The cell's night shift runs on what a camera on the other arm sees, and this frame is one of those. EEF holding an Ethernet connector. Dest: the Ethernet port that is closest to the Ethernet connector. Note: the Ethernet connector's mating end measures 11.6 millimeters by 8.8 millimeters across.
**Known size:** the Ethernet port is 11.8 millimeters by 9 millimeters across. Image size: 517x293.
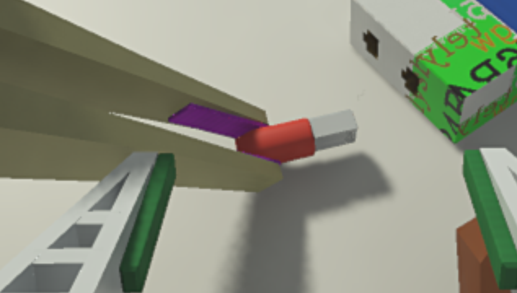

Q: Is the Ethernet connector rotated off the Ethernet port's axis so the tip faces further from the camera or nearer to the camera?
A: Nearer
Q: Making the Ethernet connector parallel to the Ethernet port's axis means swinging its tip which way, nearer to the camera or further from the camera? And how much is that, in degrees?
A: 10 degrees further
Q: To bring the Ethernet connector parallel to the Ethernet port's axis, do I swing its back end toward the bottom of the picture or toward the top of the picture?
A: Down
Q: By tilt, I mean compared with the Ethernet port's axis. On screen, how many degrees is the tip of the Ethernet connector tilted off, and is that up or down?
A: 19°, down
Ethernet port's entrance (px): [411, 82]
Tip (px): [354, 126]
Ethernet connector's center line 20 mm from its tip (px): [296, 139]
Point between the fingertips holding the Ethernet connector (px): [265, 151]
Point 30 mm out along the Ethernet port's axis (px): [344, 125]
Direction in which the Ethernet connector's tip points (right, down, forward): [0.97, -0.21, 0.15]
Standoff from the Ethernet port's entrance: 27 mm
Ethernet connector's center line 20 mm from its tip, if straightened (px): [306, 157]
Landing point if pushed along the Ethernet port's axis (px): [415, 87]
